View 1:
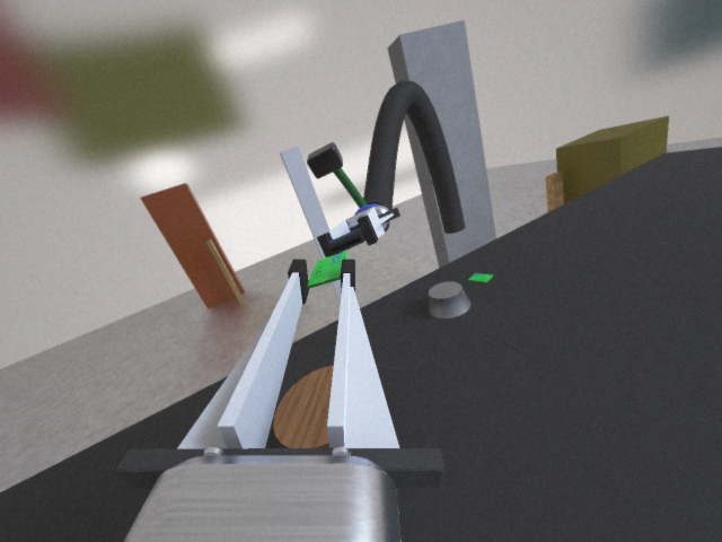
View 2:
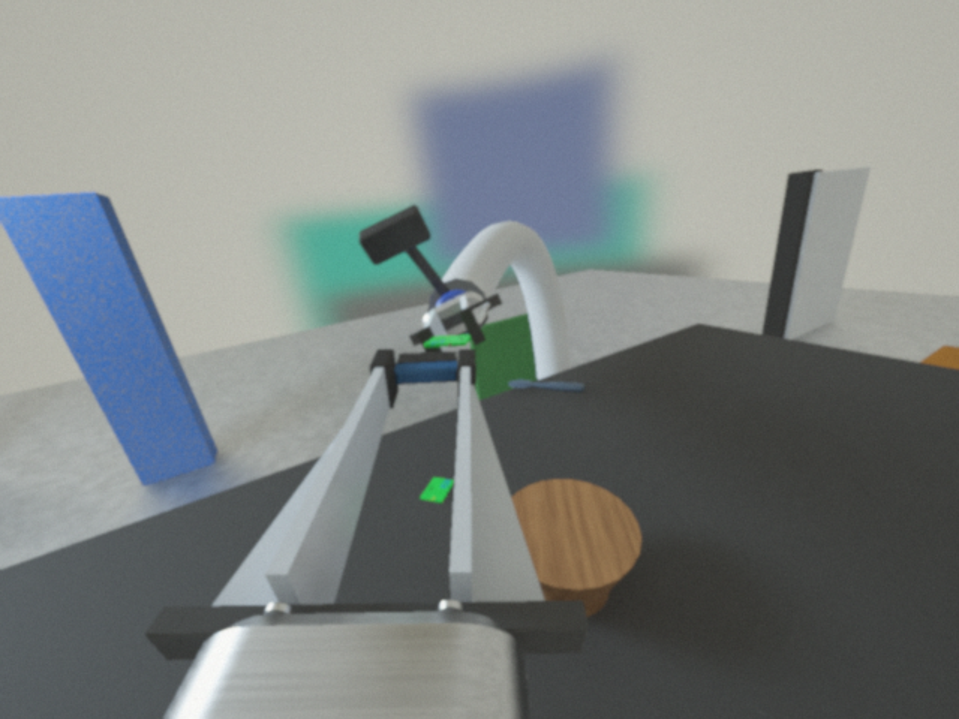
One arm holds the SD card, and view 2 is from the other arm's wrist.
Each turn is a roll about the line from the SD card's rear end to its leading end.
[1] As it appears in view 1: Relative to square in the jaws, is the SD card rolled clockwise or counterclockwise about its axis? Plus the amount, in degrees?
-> Counterclockwise, 23 deg

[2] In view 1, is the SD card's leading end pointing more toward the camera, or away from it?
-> Away

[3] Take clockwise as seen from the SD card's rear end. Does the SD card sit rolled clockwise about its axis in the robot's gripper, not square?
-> No

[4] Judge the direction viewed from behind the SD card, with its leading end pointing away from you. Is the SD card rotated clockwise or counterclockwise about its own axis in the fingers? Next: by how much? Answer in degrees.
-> Counterclockwise, 23 deg

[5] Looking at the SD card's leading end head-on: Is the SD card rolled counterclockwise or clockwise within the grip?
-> Clockwise
